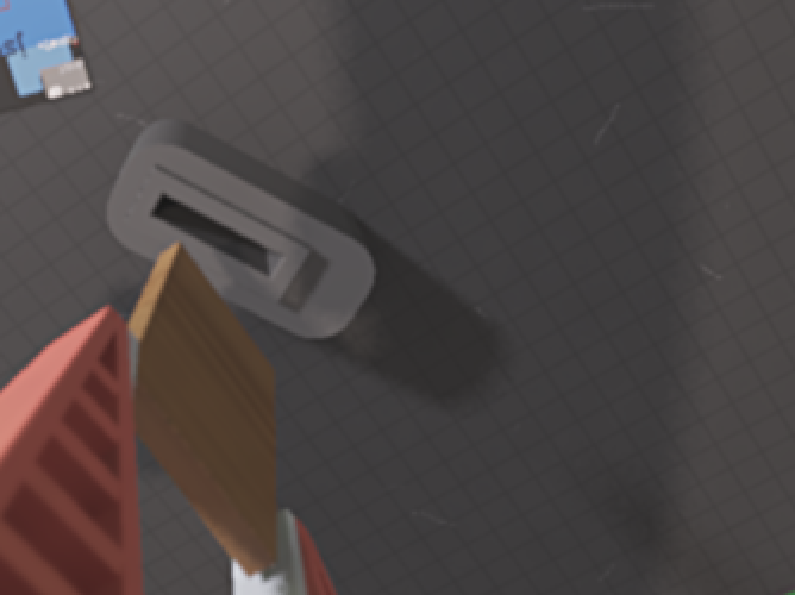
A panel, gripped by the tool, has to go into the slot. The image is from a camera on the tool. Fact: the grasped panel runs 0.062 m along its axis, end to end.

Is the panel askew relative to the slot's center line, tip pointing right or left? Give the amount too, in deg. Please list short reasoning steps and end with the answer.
Tip at [218, 312]
50 mm back along its center line: [197, 432]
If it were straight, that would be at [215, 463]
The difference has a component of 18.5 px left
At about 7.28 px/mm, that's 18.5 / 7.28 = 2.5 mm
Its back end leans asin(2.5 / 50) = 3° that way, so its tip points right
Answer: 3° right
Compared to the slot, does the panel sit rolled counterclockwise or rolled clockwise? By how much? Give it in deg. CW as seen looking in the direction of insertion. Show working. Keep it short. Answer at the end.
Across its tip, its midline runs from [209, 318] to [227, 306]
Matched to the slot, that would run from [212, 321] to [224, 302]
So it's rolled about 25° clockwise
Answer: 25° clockwise
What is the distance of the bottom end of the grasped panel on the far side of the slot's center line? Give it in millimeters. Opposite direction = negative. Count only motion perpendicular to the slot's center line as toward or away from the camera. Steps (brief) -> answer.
Tip at [218, 312], slot at [217, 236]
Gap along the axis ≈ 46.3 mm
Pushed straight in, it lands at [220, 232]
Its miss has a component of 4.0 px to the near side
Scale that way ≈ 3.88 px/mm
Offset = 4.0 / 3.88 = 1.0 mm
Answer: -1.0
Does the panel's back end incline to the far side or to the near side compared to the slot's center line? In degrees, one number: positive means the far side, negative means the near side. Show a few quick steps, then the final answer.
Tip at [218, 312]
50 mm back along its center line: [197, 432]
If it were straight, that would be at [215, 463]
The difference has a component of 29.3 px to the near side
At about 6.34 px/mm, that's 29.3 / 6.34 = 4.6 mm
Its back end leans asin(4.6 / 50) = 5° that way, so its tip points to the far side
Answer: -5
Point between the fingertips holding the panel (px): [187, 443]
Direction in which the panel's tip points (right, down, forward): [0.08, -0.21, 0.97]
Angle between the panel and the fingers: 11°
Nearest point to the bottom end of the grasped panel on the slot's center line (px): [215, 317]
